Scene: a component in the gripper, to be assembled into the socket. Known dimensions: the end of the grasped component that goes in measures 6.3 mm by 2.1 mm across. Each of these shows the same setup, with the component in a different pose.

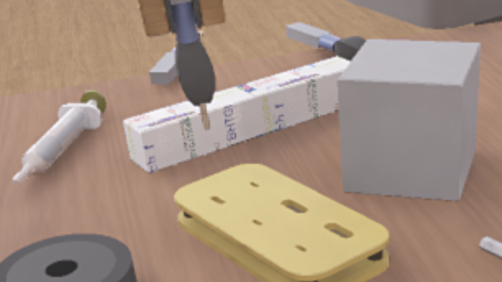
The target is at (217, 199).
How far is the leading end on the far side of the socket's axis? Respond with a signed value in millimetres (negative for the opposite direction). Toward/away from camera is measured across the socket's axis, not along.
3.5
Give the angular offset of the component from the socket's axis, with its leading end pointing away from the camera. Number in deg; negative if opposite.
-1.5
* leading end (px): (206, 126)

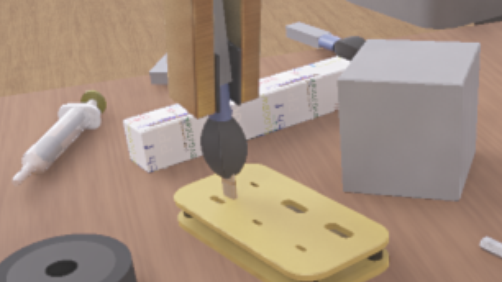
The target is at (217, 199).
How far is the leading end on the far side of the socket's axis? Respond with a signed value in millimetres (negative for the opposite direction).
0.8
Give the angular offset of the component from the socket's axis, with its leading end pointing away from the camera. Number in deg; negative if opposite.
0.0
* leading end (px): (230, 196)

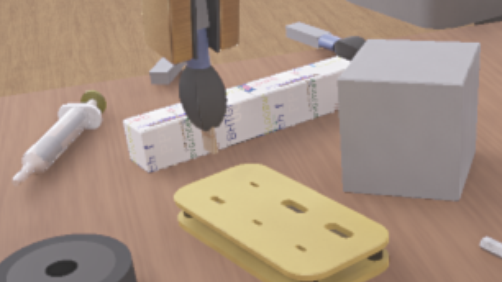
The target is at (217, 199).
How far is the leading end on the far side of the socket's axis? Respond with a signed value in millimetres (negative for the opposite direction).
0.0
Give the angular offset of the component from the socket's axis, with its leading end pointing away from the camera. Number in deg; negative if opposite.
0.0
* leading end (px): (210, 150)

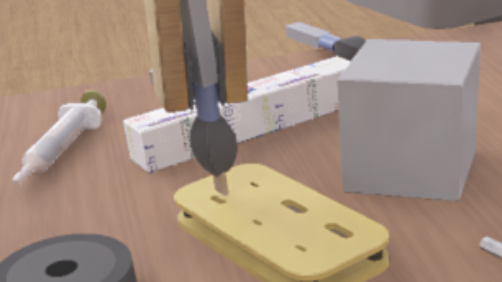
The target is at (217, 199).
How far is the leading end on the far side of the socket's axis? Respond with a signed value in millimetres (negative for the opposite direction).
0.5
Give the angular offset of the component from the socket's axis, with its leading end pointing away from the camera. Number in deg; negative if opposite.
5.6
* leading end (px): (221, 191)

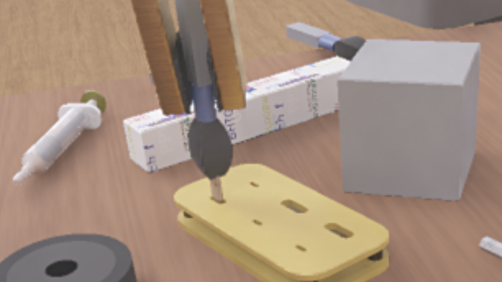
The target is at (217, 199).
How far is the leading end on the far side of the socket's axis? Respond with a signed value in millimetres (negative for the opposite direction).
0.0
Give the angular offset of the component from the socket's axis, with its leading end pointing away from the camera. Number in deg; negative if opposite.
0.0
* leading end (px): (217, 197)

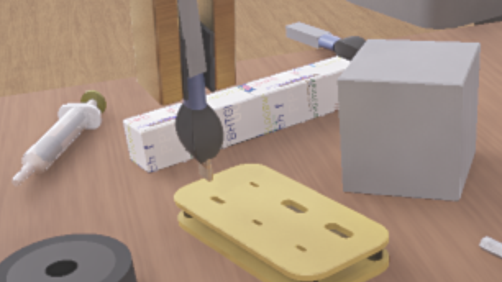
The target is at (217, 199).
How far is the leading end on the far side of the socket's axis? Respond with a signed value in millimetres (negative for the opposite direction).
-1.2
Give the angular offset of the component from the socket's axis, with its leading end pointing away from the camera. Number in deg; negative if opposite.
12.1
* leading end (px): (206, 176)

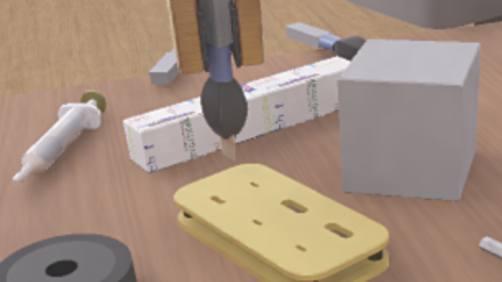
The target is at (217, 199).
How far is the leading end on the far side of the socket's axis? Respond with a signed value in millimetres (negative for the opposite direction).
6.7
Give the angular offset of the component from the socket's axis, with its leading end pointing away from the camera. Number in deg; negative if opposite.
6.4
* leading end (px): (229, 155)

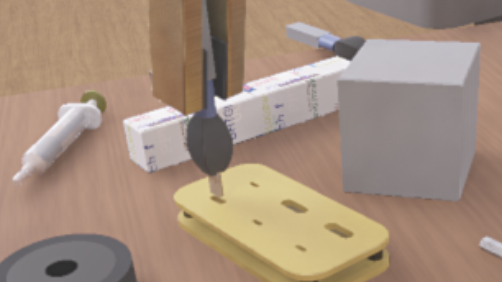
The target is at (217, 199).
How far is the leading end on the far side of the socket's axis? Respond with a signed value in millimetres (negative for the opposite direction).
0.1
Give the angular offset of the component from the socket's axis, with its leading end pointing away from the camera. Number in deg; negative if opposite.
-0.2
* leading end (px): (217, 193)
